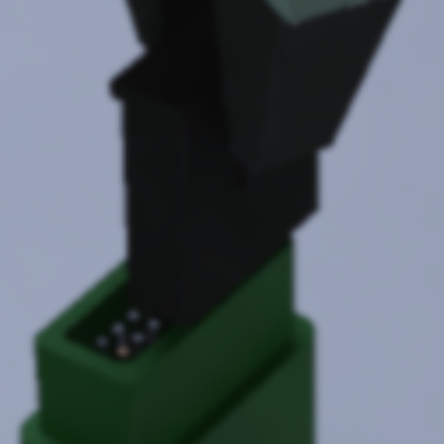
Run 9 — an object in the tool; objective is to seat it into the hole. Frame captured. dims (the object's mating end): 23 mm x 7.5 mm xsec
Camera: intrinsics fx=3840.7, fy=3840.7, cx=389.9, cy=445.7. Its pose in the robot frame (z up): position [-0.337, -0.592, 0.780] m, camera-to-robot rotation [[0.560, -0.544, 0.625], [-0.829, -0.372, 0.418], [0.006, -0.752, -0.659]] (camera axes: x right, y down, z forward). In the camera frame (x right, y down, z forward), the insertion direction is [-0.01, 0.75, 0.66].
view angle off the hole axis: 51.2°
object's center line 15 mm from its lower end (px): (223, 132)
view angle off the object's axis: 51.3°
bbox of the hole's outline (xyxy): [58, 212, 270, 367]
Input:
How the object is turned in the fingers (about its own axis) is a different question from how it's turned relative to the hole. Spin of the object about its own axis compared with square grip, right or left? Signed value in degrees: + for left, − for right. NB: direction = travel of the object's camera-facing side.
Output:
-27.4
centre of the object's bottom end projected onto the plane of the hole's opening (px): (226, 278)
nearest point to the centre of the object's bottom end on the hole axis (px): (164, 264)
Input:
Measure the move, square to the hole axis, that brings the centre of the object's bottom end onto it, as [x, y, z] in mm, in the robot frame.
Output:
[-4.6, 4.0, 0.0]
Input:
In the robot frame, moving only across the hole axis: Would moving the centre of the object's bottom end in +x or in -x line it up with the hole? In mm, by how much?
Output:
-x, 4.6 mm
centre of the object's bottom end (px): (225, 255)
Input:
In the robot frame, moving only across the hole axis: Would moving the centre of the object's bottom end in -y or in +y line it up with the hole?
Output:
+y
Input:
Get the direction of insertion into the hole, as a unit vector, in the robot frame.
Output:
[0.00, 0.00, -1.00]
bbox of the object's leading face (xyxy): [124, 183, 323, 330]
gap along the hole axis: 2.9 mm
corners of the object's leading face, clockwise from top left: (124, 302), (261, 183), (323, 209), (187, 330)
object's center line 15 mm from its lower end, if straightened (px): (221, 132)
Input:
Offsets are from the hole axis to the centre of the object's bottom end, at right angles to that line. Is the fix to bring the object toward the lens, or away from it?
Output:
Toward the lens, 1.2 mm.
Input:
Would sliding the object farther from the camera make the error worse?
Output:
Yes
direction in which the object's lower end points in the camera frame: [-0.02, 0.75, 0.66]
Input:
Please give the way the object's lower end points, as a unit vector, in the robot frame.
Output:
[0.00, 0.01, -1.00]
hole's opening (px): (165, 287)
